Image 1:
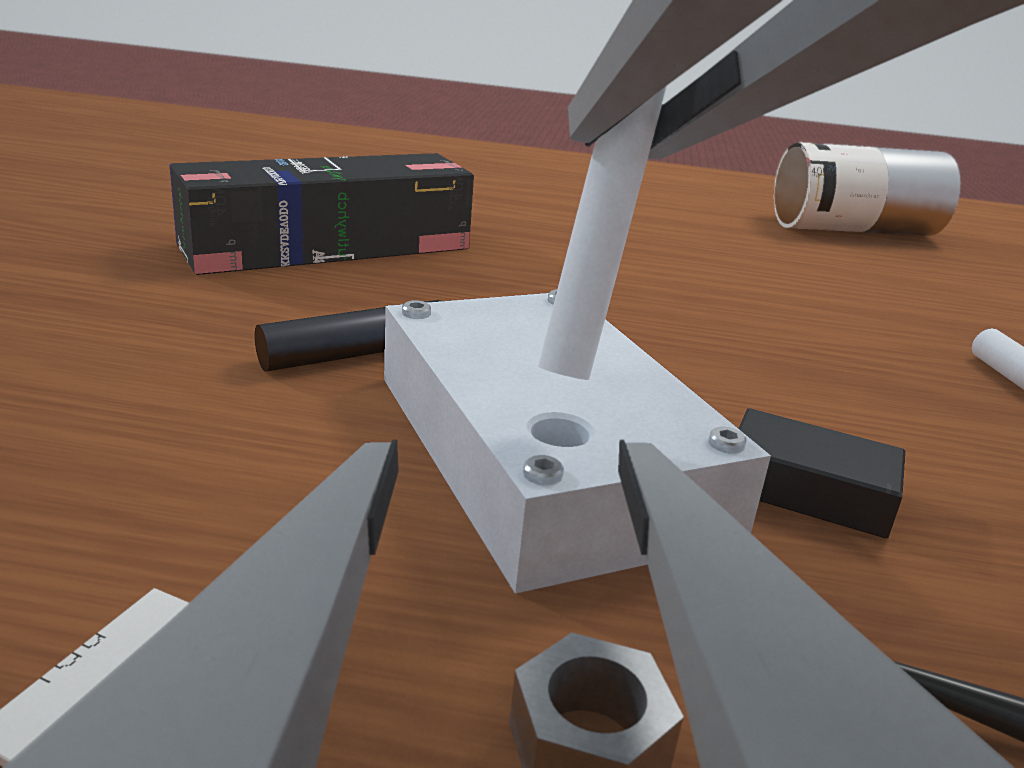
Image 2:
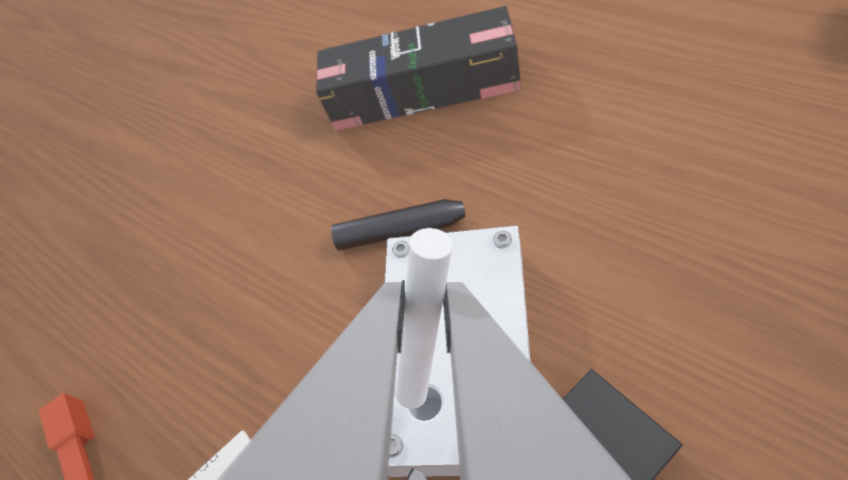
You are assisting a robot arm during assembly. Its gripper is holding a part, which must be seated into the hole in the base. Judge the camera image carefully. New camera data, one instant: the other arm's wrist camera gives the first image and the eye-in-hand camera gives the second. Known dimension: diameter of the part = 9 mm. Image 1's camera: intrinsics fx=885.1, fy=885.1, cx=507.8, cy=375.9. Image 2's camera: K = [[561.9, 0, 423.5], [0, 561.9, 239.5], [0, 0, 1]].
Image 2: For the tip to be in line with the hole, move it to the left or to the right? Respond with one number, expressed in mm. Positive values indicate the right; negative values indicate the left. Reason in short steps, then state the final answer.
Tip at [411, 394], hole at [424, 402]
Gap along the axis ≈ 11.8 mm
Pushed straight in, it lands at [420, 405]
Its miss has a component of 4.3 px to the left
Scale that way ≈ 3.21 px/mm
Offset = 4.3 / 3.21 = 1.3 mm
Answer: 1.3
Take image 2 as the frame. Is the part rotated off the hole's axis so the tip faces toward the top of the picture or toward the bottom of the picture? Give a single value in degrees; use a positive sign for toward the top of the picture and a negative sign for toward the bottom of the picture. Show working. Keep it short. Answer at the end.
Tip at [411, 394]
50 mm back along its center line: [426, 278]
If it were straight, that would be at [357, 326]
The difference has a component of 49.3 px toward the top of the picture
At about 4.14 px/mm, that's 49.3 / 4.14 = 11.9 mm
Its upper end leans asin(11.9 / 50) = 14° that way, so its tip points toward the bottom of the picture
Answer: -14
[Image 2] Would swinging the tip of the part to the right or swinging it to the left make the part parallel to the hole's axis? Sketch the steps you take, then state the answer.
Tip at [411, 394]
50 mm back along its center line: [426, 278]
If it were straight, that would be at [357, 326]
The difference has a component of 64.0 px to the right
At about 4.43 px/mm, that's 64.0 / 4.43 = 14.4 mm
Its upper end leans asin(14.4 / 50) = 17° that way, so its tip points to the left
Answer: Right
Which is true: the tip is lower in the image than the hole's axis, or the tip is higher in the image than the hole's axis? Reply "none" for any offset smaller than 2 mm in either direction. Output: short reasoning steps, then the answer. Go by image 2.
Tip at [411, 394], hole at [424, 402]
Gap along the axis ≈ 11.8 mm
Pushed straight in, it lands at [420, 405]
Its miss has a component of 2.7 px toward the bottom of the picture
Scale that way ≈ 3.29 px/mm
Offset = 2.7 / 3.29 = 0.8 mm
Answer: none
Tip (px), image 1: [563, 372]
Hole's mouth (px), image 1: [560, 429]
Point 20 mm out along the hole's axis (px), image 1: [573, 325]
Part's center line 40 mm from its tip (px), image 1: [624, 139]
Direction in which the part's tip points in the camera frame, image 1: [-0.24, 0.96, 0.11]
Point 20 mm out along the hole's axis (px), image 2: [409, 382]
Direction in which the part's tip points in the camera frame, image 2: [-0.09, 0.71, 0.70]
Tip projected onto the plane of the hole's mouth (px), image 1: [556, 432]
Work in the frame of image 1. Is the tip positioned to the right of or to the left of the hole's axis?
Left
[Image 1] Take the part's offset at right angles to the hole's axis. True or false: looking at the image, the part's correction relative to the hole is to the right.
True
